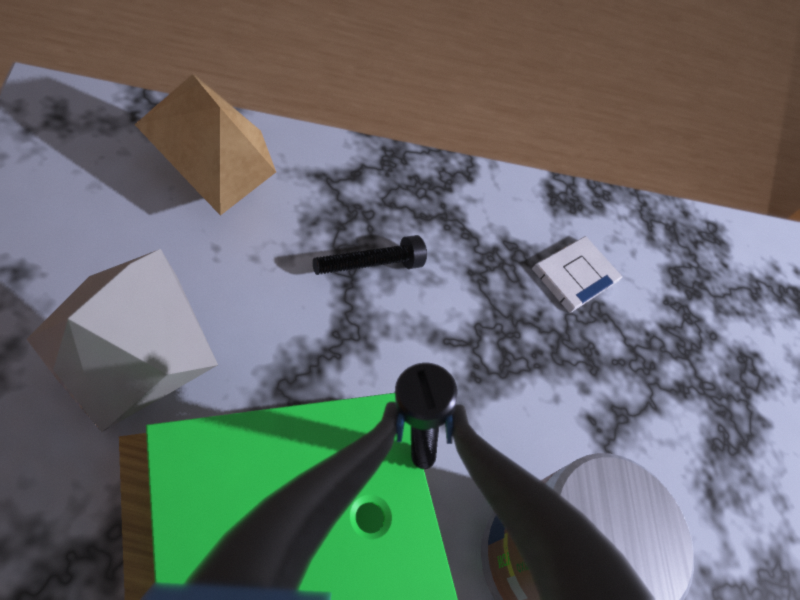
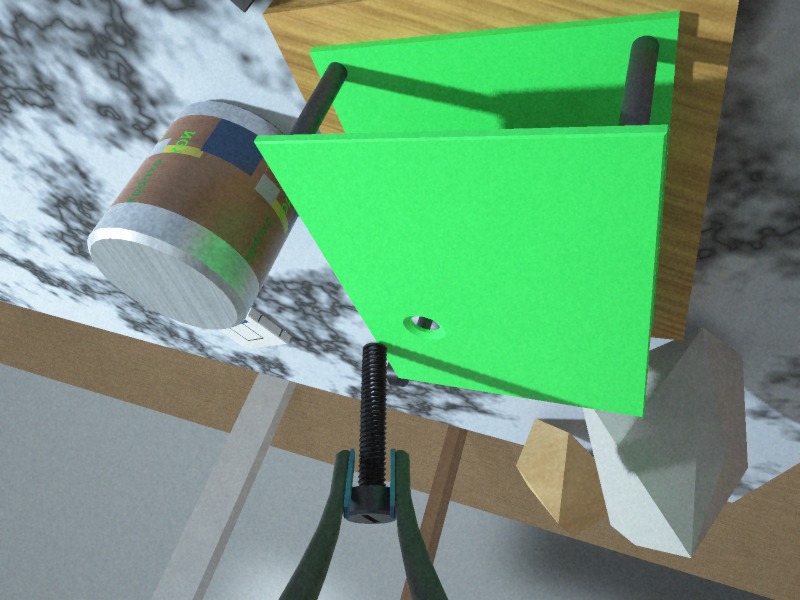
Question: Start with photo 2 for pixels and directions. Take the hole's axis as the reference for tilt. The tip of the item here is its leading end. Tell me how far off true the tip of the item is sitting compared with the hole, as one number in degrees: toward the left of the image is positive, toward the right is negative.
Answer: 17°
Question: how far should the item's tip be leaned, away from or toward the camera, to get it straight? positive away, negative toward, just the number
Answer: -3°
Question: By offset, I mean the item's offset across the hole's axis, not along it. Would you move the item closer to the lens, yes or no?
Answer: Yes
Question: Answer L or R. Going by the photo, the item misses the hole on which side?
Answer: L
